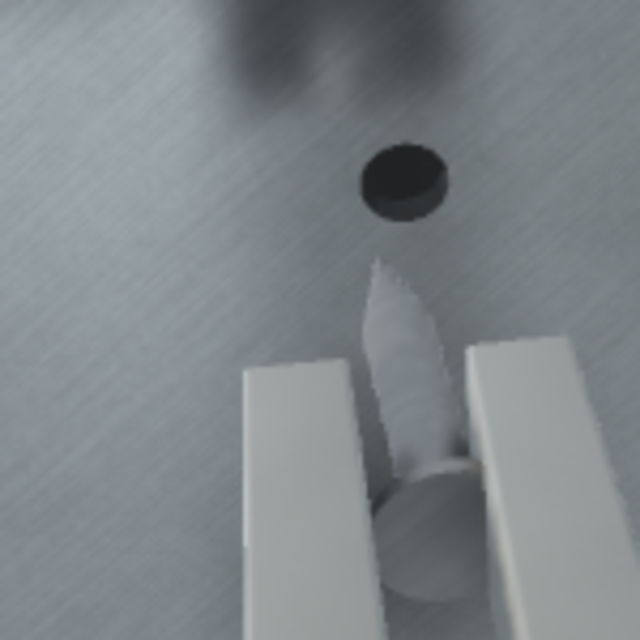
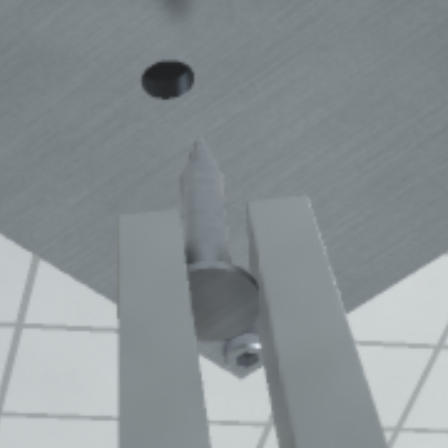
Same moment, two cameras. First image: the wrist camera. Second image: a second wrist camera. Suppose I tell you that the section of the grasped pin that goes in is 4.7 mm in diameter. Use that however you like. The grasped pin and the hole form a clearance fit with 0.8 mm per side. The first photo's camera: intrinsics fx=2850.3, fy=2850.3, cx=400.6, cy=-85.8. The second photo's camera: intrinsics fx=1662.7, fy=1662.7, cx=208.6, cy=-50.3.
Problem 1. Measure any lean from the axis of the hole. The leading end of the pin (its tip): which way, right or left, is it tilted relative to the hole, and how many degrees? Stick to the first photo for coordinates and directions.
Left, 2.8°
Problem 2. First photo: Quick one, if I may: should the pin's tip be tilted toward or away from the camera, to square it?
Away
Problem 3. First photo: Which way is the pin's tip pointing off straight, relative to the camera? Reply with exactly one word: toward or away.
toward
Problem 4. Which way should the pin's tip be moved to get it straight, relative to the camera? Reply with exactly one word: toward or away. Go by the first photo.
away
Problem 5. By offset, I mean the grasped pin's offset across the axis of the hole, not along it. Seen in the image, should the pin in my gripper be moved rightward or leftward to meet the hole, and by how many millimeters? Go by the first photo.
Rightward, 3 mm
